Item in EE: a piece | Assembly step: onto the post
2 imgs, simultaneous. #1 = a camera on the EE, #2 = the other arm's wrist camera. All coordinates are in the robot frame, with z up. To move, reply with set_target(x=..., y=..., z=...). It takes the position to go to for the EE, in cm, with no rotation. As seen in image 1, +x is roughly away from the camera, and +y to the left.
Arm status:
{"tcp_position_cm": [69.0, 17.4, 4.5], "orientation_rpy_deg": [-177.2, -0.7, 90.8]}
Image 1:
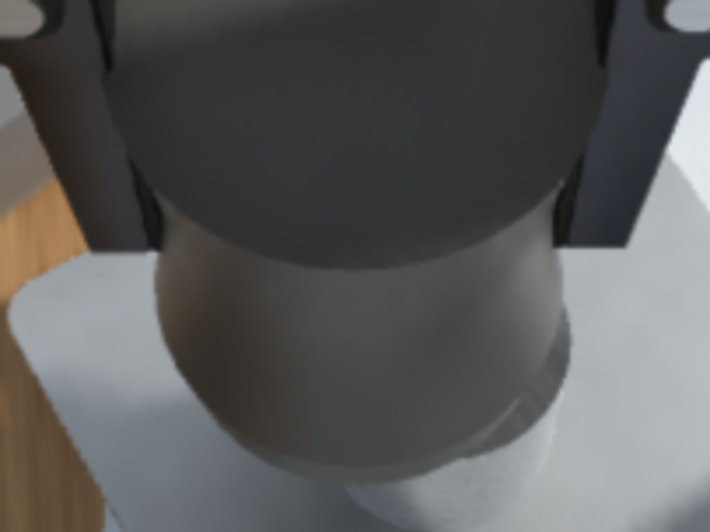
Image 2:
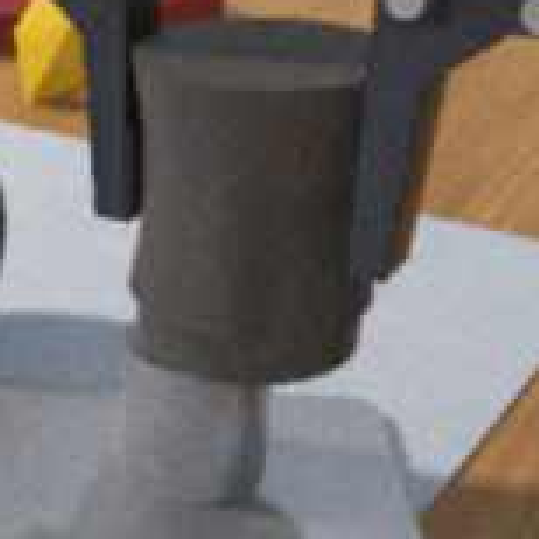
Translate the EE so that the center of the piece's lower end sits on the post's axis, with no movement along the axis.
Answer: set_target(x=69.0, y=16.6, z=4.5)
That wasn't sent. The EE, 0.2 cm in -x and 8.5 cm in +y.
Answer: set_target(x=68.8, y=25.9, z=4.5)
